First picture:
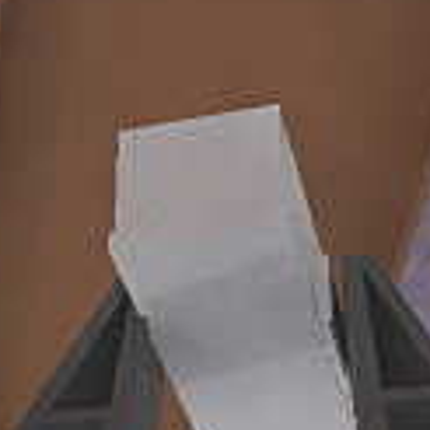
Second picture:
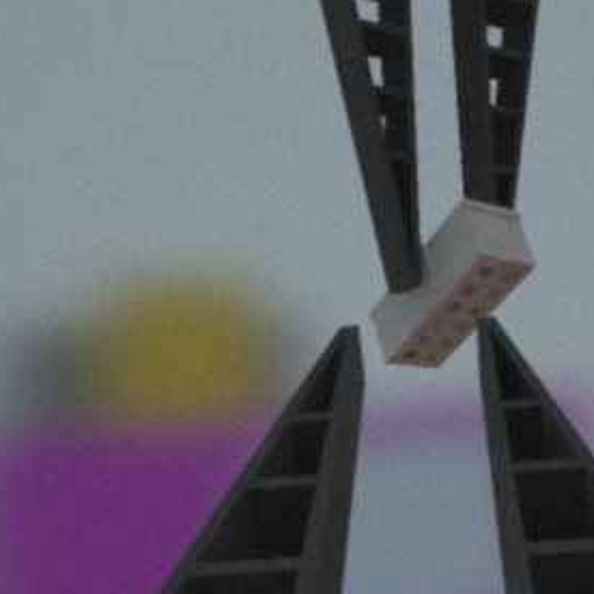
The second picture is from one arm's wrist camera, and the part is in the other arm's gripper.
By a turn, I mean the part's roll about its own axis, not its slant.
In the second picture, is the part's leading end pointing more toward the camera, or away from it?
toward
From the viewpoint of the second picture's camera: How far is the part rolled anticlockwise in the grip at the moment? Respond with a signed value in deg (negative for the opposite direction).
-8
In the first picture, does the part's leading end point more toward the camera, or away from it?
away
